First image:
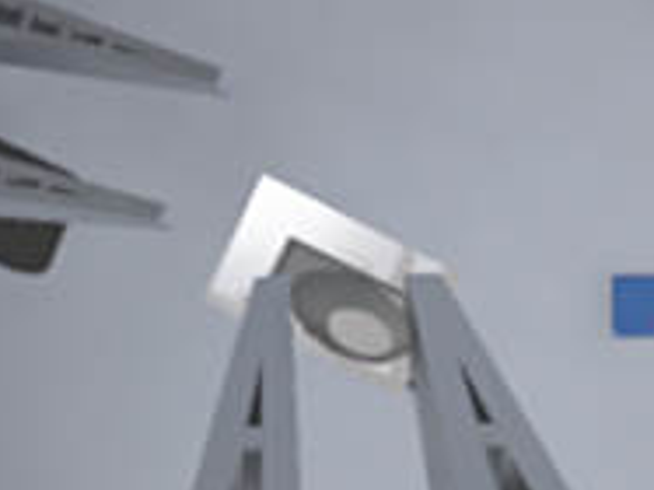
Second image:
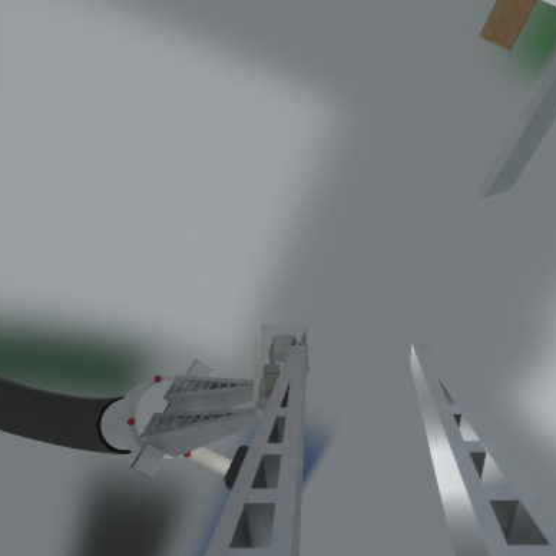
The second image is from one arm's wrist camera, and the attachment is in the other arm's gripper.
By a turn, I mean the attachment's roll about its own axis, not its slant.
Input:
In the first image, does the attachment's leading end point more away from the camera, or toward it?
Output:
Away
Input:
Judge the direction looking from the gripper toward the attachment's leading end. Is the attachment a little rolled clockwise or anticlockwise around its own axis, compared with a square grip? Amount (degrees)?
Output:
27 degrees clockwise
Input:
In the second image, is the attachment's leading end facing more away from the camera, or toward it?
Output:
Toward
